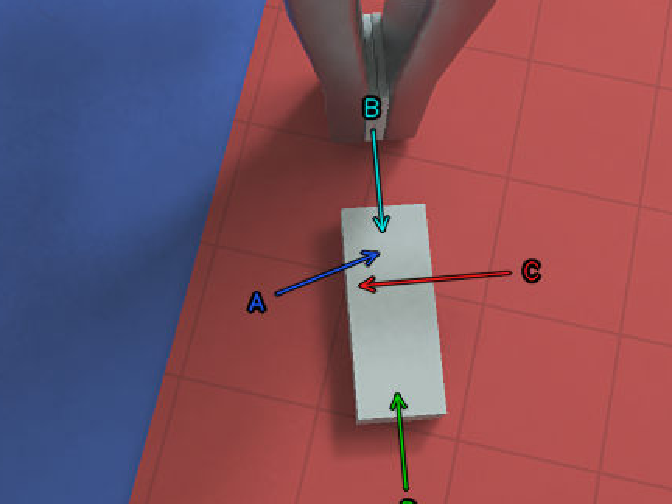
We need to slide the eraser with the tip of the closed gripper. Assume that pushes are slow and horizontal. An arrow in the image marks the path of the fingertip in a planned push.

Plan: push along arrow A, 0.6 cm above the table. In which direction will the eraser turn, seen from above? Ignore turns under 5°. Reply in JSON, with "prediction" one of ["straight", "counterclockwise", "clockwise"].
{"prediction": "clockwise"}
